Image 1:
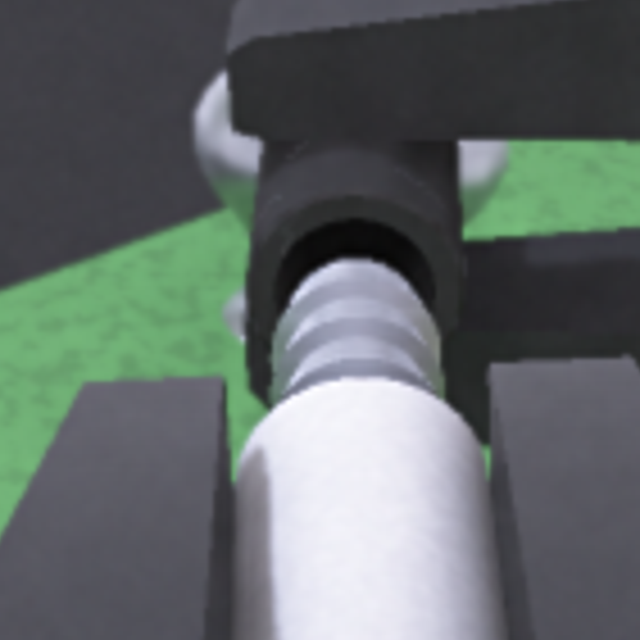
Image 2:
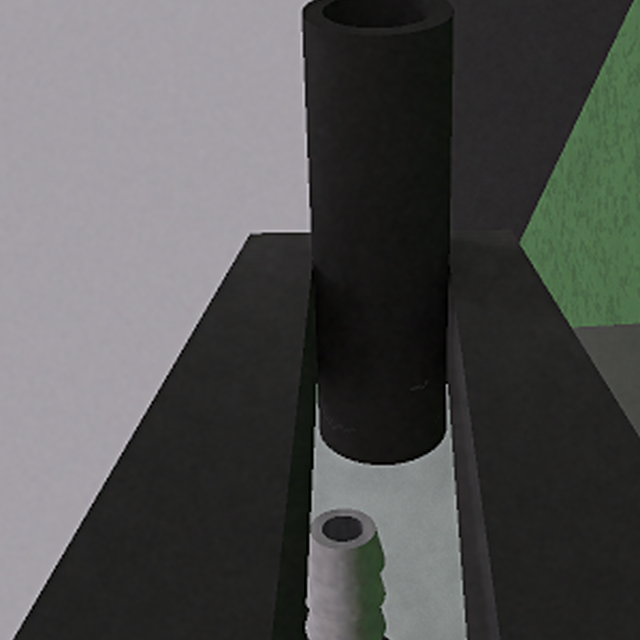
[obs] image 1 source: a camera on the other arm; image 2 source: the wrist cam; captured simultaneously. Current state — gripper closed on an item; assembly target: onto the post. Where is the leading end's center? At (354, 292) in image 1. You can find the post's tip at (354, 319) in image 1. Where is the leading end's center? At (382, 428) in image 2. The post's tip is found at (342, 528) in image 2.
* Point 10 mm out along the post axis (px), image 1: (351, 233)
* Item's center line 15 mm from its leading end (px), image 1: (359, 178)
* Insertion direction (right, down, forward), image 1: [-0.01, 0.51, -0.86]
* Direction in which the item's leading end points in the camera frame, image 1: [-0.04, 0.51, -0.86]
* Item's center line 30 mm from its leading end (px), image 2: (379, 119)
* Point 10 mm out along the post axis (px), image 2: (340, 440)
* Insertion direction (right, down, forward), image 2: [0.02, 0.88, 0.48]
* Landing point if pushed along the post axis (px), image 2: (384, 528)
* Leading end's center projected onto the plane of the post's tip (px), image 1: (359, 391)
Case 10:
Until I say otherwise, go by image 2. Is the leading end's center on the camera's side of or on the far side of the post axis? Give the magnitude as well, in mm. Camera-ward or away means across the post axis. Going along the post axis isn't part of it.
0 mm
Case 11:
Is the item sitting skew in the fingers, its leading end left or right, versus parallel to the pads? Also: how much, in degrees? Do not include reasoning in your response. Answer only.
0°
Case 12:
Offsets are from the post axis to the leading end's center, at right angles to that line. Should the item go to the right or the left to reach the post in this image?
The left
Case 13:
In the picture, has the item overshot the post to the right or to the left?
It has overshot to the right.
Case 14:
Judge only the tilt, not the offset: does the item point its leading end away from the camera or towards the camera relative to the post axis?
Away
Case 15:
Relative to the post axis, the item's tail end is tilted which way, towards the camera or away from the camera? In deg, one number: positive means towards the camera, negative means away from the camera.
2
